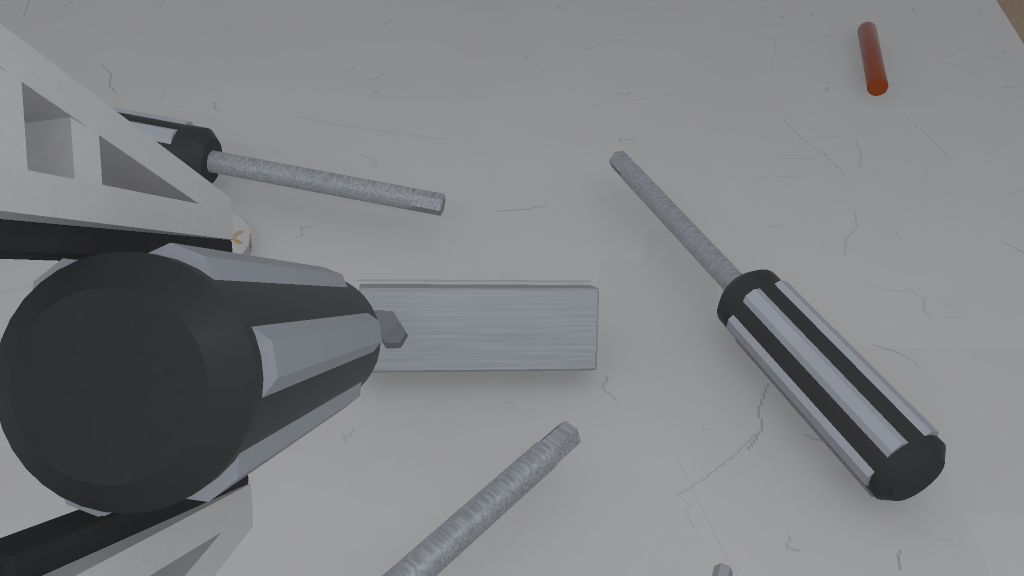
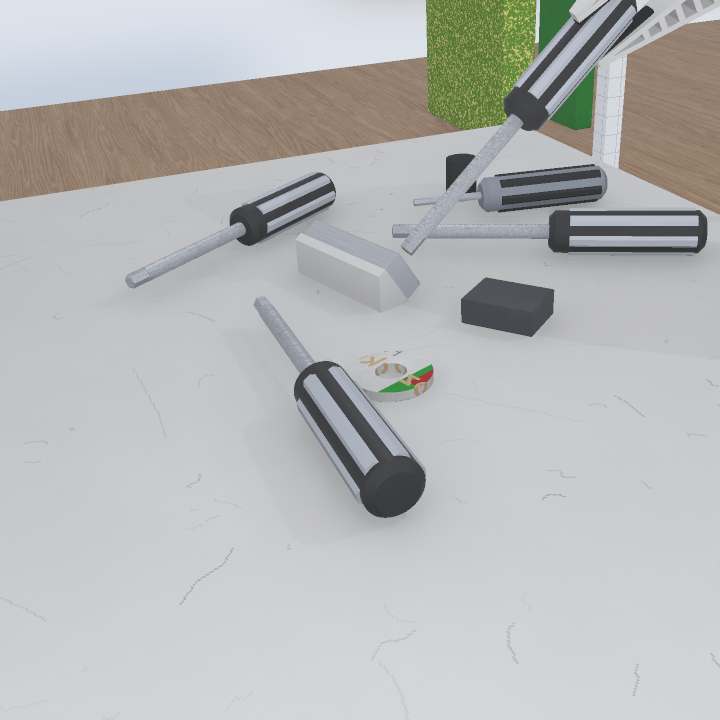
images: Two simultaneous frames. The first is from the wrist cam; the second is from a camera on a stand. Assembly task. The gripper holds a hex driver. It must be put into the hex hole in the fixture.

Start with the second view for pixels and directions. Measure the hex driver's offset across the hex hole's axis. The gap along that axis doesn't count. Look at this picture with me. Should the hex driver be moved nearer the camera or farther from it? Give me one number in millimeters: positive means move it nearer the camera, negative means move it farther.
-4.3 mm

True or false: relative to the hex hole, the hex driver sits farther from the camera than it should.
False

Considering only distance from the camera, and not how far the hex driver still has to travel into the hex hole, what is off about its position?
It is too close to the camera

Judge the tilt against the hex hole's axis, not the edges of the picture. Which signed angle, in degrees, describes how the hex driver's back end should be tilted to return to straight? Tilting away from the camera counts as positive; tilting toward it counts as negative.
+11°

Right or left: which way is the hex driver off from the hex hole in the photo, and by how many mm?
Left, 1.8 mm
